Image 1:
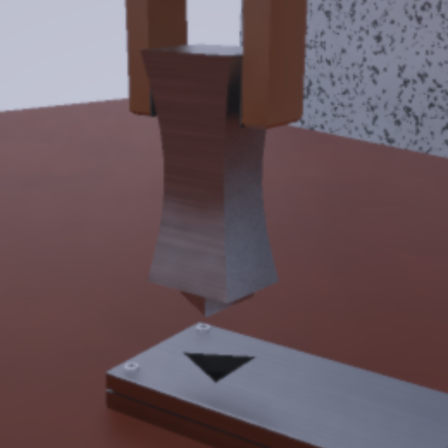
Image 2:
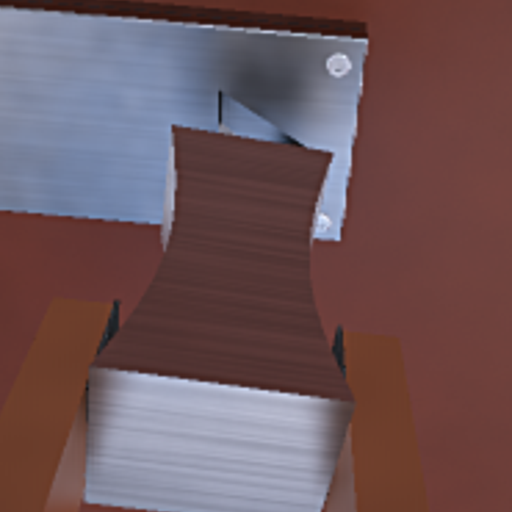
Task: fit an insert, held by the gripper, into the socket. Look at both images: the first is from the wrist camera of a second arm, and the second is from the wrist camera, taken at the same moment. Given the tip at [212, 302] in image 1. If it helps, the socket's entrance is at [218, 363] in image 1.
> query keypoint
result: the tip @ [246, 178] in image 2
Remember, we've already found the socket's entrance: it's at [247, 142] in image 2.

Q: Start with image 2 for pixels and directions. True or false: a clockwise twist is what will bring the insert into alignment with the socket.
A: False
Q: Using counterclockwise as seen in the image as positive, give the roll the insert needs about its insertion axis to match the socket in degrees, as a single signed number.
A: 6
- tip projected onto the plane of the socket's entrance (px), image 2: [255, 135]
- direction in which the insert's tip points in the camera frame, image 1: [0.01, 0.91, 0.42]
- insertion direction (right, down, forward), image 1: [-0.03, 0.90, 0.44]
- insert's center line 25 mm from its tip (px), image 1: [212, 219]
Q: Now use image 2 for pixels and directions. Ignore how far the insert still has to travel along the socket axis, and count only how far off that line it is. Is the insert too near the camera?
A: Yes
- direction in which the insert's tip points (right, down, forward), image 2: [0.01, -0.57, 0.82]
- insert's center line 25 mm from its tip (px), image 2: [237, 248]
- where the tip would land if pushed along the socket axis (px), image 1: [210, 364]
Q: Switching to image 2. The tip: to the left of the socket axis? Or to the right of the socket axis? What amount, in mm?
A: 1 mm right
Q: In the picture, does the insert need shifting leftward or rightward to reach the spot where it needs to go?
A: It needs shifting leftward.
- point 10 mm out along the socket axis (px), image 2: [243, 162]
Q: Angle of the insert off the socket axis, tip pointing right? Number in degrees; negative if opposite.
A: -2
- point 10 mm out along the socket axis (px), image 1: [219, 333]
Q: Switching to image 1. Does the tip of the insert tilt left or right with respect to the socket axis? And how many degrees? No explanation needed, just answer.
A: 2° right
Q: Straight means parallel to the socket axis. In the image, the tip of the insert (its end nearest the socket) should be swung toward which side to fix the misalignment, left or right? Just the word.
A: left
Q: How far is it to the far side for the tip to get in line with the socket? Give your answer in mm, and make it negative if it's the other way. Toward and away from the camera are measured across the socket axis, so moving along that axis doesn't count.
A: 1
